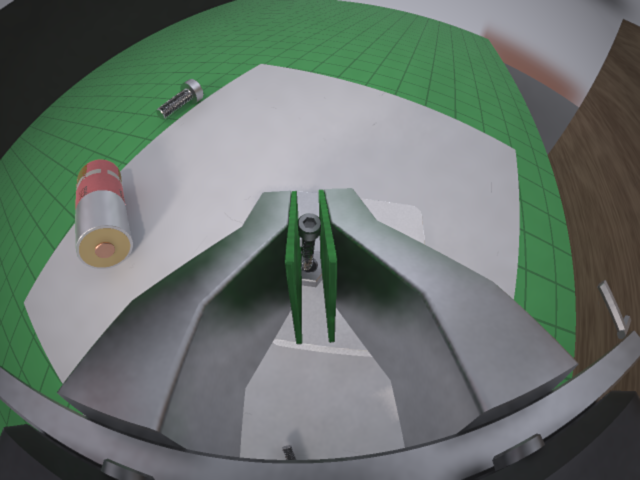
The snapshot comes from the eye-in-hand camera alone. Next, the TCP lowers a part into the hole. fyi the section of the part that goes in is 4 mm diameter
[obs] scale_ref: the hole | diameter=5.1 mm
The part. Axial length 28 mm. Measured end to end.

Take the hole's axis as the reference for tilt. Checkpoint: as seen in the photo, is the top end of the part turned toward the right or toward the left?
right

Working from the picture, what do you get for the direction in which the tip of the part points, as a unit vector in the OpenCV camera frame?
[-0.07, 0.48, 0.88]

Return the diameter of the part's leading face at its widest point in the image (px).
11 px

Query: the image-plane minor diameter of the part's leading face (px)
10 px

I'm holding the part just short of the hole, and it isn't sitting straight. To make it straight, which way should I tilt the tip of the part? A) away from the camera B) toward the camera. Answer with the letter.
B

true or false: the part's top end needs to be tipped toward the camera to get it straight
false

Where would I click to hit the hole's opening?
[308, 264]

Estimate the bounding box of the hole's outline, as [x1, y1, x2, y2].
[301, 258, 316, 271]

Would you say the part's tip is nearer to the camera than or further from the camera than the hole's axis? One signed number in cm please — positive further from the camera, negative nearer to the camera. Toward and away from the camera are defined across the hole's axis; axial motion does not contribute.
-0.04

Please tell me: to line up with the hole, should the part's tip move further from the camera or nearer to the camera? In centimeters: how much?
Further, 0.04 cm

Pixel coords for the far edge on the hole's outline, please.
[308, 258]

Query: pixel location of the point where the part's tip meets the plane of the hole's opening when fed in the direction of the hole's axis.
[306, 266]

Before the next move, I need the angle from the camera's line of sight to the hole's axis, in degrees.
24 degrees

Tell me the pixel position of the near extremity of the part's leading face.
[306, 270]

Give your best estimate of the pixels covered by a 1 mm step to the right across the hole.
2.9

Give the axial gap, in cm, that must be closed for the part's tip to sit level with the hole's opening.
0.11 cm

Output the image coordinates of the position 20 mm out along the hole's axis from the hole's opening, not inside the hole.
[307, 236]

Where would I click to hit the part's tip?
[306, 264]

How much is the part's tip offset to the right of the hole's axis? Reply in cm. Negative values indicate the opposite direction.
-0.08

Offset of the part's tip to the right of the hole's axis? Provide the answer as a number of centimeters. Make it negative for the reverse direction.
-0.08

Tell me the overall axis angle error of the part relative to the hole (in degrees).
4 degrees
